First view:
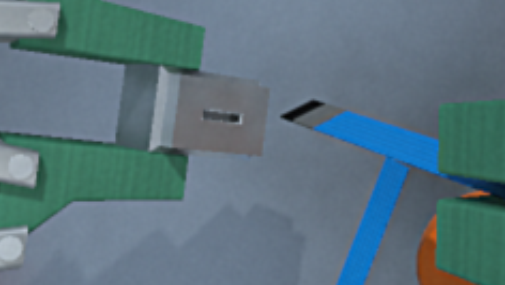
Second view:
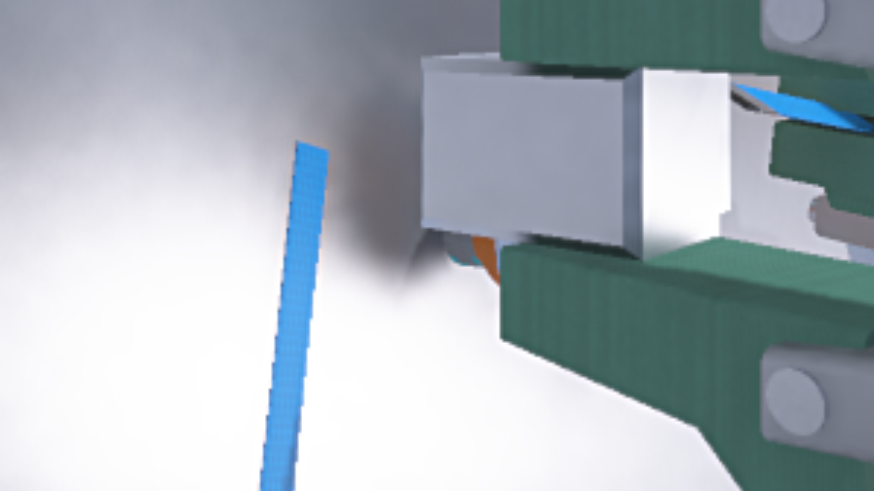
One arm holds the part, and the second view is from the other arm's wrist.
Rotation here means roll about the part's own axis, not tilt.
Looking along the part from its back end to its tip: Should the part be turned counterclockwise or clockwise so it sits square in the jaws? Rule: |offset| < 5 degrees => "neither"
clockwise

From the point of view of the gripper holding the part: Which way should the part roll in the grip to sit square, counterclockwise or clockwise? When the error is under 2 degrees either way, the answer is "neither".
clockwise

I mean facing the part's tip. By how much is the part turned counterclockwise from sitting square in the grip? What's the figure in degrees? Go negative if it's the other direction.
-23
